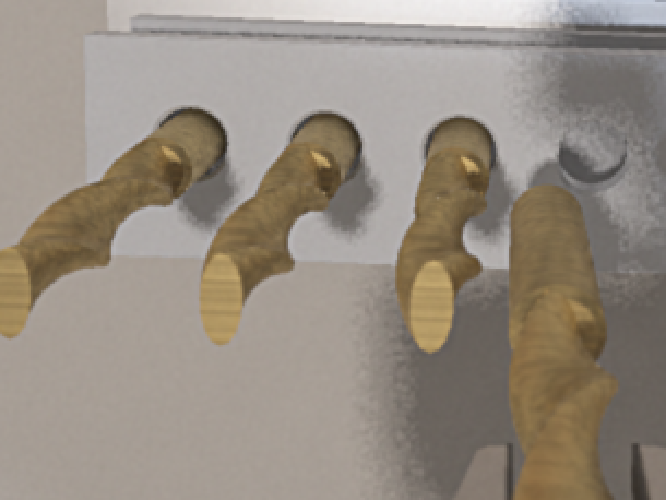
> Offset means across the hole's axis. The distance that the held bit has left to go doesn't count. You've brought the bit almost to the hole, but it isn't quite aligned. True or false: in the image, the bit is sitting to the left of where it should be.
True
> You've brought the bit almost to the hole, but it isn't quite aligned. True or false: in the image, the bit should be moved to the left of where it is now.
False
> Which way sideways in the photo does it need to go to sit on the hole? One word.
right
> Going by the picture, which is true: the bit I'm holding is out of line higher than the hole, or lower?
lower
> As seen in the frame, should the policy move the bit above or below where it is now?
Above
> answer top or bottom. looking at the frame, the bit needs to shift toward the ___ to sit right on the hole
top
